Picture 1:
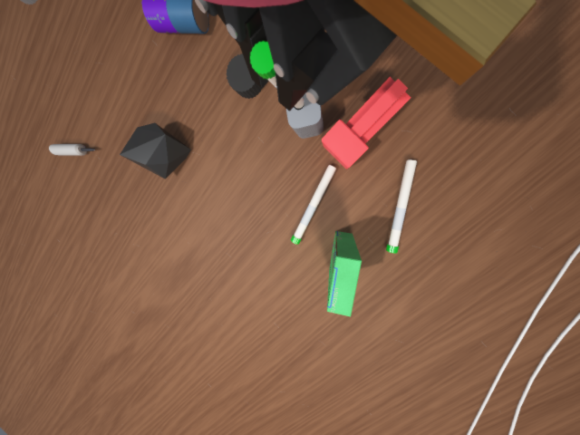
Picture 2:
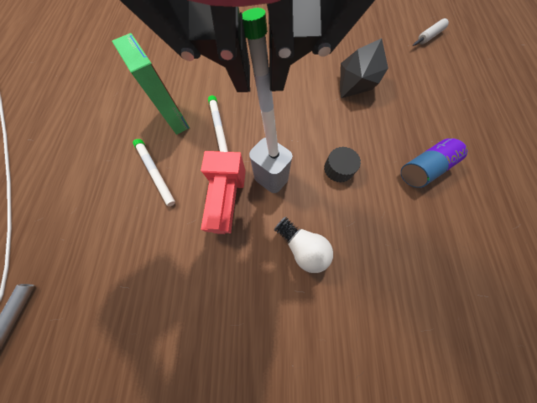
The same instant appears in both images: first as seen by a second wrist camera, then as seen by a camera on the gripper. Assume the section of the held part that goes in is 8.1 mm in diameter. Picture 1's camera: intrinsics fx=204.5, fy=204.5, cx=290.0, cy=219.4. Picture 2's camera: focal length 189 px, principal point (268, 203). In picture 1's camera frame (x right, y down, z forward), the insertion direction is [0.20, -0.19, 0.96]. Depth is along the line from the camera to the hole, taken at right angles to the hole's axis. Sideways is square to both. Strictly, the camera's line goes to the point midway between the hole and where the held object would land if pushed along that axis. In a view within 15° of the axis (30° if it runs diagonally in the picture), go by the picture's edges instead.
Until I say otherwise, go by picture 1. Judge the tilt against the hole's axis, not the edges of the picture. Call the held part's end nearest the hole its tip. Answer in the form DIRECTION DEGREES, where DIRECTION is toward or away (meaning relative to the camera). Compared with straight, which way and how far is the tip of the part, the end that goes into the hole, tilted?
away 8
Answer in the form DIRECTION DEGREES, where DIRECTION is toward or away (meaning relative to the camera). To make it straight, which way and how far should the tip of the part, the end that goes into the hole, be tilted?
toward 8
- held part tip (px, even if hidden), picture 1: (299, 102)
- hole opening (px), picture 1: (298, 103)
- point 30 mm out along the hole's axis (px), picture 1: (290, 86)
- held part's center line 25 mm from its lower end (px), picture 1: (292, 95)
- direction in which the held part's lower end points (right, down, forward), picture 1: [0.20, -0.33, 0.92]
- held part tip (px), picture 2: (273, 152)
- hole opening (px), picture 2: (274, 153)
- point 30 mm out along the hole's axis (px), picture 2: (274, 128)
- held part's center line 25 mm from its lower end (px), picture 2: (270, 129)
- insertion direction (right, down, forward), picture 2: [0.02, 0.32, 0.95]
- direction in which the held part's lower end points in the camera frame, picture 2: [0.12, 0.42, 0.90]
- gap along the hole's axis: 2 mm
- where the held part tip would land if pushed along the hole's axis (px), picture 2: (273, 154)
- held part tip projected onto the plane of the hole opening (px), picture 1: (299, 103)
